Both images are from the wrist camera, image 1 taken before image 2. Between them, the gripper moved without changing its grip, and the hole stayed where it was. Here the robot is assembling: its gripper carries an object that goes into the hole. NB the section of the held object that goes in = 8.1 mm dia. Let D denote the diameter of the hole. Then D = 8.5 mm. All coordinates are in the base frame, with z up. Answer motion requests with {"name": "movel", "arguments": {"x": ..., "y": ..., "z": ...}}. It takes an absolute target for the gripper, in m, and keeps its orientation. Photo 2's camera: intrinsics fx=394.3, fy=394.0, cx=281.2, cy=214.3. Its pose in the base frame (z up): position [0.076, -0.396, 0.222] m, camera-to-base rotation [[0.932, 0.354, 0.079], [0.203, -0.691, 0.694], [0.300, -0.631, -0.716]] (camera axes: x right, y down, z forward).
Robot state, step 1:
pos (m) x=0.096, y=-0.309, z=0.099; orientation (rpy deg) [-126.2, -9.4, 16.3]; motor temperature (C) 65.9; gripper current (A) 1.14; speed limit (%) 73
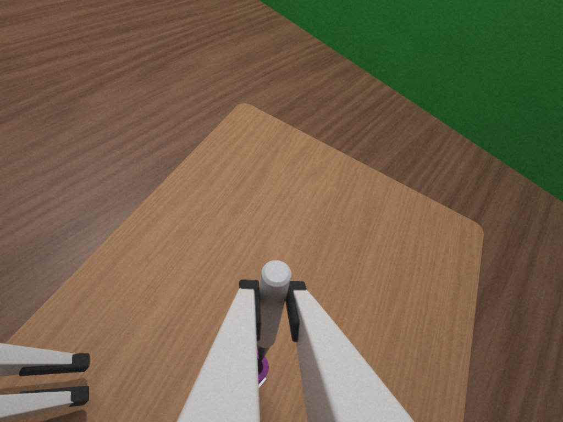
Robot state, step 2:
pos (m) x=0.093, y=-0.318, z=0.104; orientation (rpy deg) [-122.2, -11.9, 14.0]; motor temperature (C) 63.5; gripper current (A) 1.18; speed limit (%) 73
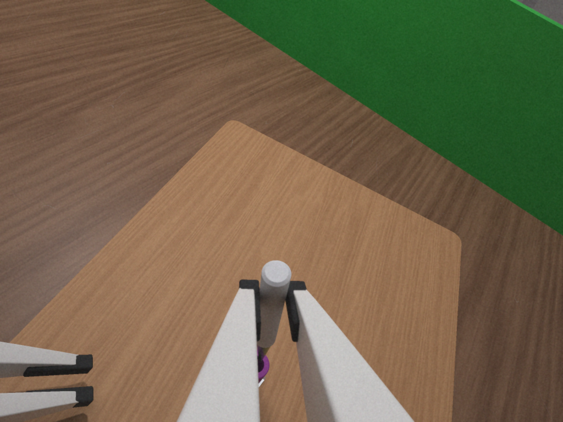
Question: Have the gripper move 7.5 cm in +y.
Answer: {"name": "movel", "arguments": {"x": 0.093, "y": -0.243, "z": 0.104}}

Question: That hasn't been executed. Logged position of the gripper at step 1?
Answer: x=0.096, y=-0.309, z=0.099
